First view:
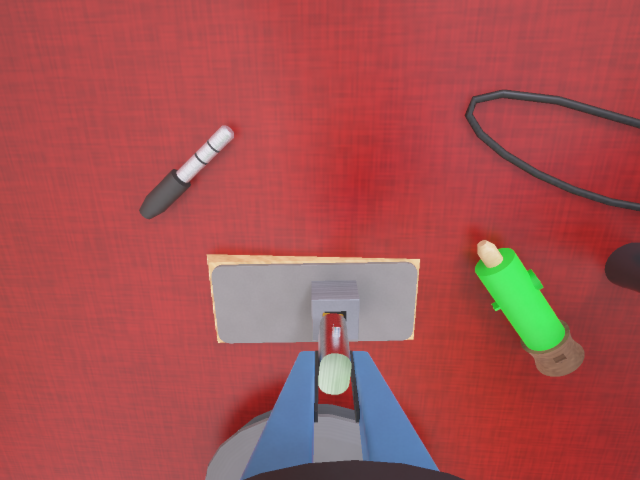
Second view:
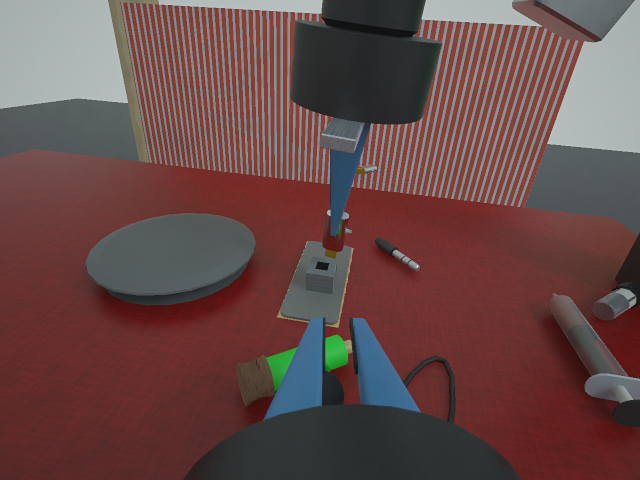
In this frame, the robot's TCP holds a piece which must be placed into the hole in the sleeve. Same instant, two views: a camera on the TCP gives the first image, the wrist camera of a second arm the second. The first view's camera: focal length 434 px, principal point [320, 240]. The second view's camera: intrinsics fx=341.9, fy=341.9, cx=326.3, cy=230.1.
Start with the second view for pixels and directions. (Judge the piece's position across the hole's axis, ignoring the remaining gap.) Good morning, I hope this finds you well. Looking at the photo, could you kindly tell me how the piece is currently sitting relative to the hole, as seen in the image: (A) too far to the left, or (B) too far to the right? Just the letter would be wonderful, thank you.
B
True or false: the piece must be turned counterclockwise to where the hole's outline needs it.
True
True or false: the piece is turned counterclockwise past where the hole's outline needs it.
False
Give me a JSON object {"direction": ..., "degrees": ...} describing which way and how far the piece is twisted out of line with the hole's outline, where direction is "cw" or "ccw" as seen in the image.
{"direction": "cw", "degrees": 6}
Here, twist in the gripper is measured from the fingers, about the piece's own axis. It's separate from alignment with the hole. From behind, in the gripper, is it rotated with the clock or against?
with
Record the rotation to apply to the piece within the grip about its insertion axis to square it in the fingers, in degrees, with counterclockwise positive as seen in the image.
+5°
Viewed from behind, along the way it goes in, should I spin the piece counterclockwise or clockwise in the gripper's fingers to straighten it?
counterclockwise
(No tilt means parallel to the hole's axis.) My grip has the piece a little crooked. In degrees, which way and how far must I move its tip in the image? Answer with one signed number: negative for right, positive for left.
-4°
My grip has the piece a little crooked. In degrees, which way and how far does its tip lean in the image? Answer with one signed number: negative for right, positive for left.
4°
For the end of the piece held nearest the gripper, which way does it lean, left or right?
right
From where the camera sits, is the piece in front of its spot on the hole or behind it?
behind
